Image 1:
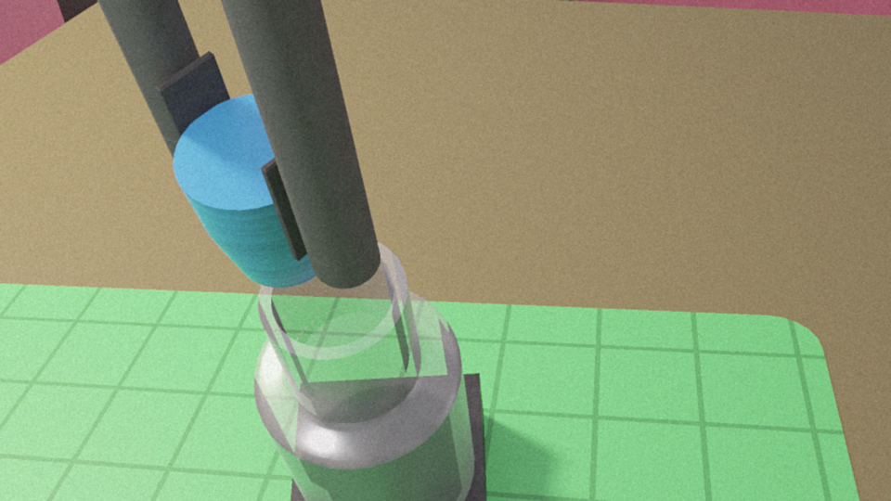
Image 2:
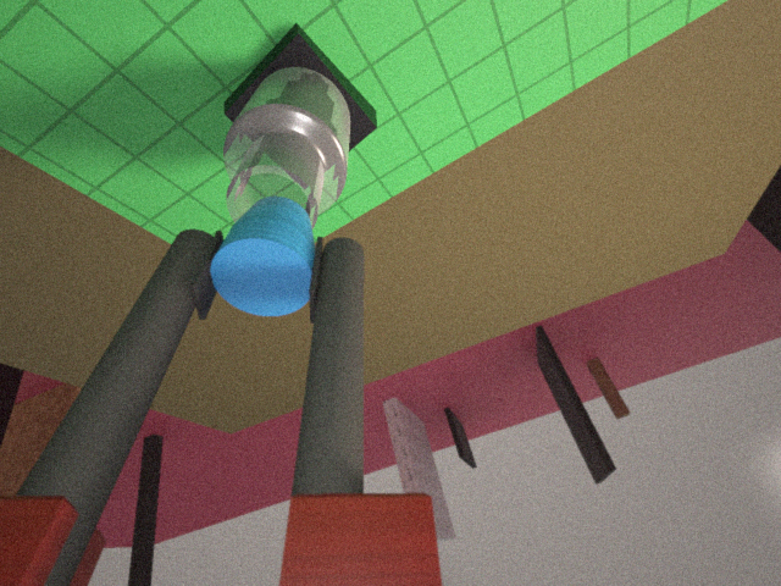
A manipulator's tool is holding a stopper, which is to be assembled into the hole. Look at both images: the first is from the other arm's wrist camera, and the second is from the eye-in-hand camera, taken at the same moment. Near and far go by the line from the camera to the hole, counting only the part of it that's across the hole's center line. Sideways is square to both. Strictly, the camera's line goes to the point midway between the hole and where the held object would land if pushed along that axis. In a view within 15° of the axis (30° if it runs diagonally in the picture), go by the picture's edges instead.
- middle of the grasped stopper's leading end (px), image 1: [287, 246]
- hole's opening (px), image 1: [332, 293]
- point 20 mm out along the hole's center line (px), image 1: [315, 241]
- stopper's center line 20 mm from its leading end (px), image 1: [265, 186]
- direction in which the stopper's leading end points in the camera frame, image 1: [0.08, 0.59, 0.81]
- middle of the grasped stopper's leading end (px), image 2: [279, 224]
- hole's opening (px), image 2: [272, 207]
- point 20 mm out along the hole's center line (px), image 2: [263, 236]
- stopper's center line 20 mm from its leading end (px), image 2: [269, 258]
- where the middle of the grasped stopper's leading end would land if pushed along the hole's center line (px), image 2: [287, 199]
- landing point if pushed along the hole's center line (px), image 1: [303, 290]
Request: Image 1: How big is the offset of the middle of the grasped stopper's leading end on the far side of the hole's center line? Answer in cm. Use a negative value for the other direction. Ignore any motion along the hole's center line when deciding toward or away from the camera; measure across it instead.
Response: 0.3
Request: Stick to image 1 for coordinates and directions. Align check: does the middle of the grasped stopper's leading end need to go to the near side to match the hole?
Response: yes
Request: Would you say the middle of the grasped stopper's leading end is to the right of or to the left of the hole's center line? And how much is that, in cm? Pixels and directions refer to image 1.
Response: 0.6 cm left
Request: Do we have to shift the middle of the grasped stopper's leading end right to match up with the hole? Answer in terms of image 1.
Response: yes
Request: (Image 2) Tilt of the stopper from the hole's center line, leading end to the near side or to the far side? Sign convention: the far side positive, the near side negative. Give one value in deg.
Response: 0.0
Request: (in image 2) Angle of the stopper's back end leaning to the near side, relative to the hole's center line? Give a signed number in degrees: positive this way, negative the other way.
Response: 0.0
